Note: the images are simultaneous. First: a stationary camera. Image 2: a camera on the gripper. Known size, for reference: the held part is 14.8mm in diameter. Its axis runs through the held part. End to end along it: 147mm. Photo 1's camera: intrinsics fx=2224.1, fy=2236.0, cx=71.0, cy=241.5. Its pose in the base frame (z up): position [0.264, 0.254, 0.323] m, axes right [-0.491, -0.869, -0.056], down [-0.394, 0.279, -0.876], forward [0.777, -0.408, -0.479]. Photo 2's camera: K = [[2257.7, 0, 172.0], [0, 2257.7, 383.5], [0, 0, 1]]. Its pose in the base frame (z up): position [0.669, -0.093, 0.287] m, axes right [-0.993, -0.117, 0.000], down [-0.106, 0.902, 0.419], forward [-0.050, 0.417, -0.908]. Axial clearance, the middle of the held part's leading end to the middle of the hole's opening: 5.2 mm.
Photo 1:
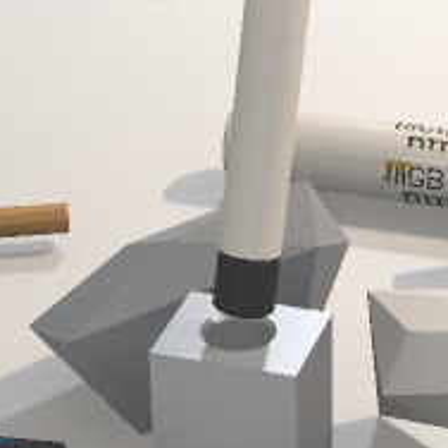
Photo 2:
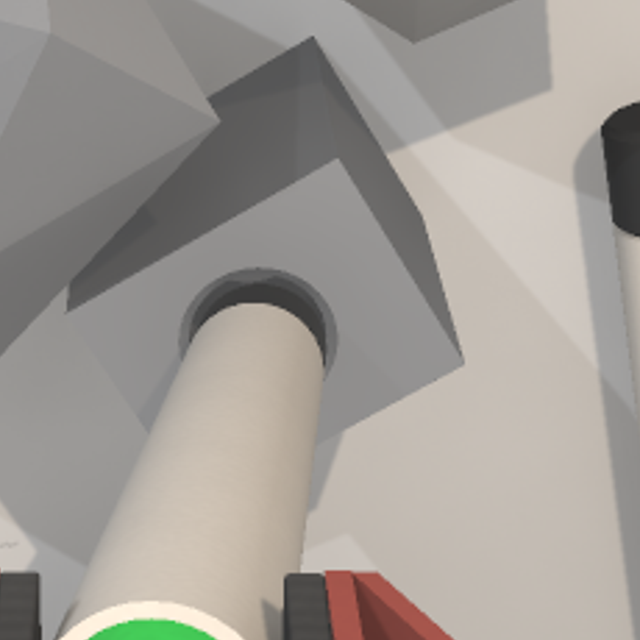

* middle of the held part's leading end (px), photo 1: (243,310)
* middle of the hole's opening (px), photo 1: (238,331)
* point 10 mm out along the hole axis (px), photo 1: (237,294)
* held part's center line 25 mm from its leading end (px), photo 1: (254,208)
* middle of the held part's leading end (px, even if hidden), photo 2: (261,347)
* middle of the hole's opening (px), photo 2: (258,341)
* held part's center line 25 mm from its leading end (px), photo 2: (248,390)
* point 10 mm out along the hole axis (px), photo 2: (261,378)
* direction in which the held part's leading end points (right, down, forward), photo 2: [0.09, -0.19, 0.98]
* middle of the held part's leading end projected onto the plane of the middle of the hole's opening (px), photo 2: (259,329)
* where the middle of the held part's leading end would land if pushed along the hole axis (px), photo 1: (243,329)
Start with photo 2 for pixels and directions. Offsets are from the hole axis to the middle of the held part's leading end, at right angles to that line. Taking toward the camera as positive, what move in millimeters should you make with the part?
-1.6 mm
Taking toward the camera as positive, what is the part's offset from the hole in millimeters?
1.6 mm
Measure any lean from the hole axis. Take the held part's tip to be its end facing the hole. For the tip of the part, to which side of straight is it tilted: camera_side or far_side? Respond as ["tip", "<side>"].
["tip", "far_side"]
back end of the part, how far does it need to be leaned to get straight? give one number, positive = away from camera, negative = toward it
+14°
